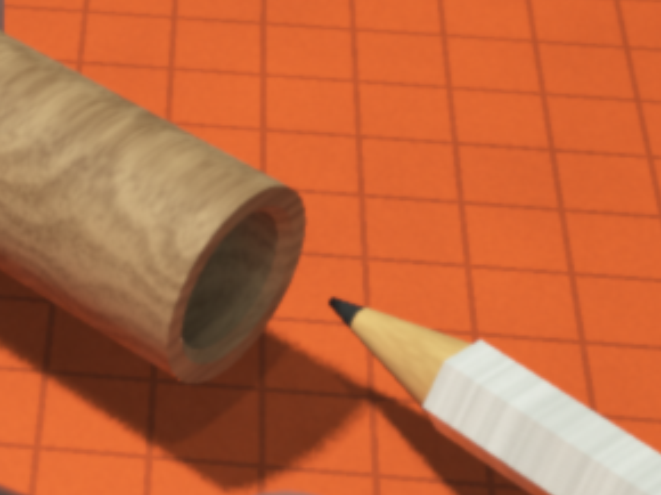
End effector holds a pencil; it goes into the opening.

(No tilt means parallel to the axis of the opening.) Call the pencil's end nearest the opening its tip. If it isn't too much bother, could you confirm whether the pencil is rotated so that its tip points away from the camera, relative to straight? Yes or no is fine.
Yes

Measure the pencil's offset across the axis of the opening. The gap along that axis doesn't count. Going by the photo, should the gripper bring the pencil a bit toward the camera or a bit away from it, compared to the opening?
A bit toward the camera, 14.4 mm.
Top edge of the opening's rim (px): (277, 217)
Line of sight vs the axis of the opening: 65°
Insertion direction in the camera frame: [-0.72, -0.44, 0.54]
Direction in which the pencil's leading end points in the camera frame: [-0.60, -0.45, 0.67]
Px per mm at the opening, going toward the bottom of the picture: 11.0
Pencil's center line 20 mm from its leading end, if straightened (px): (510, 402)
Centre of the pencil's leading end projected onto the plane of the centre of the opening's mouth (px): (310, 289)
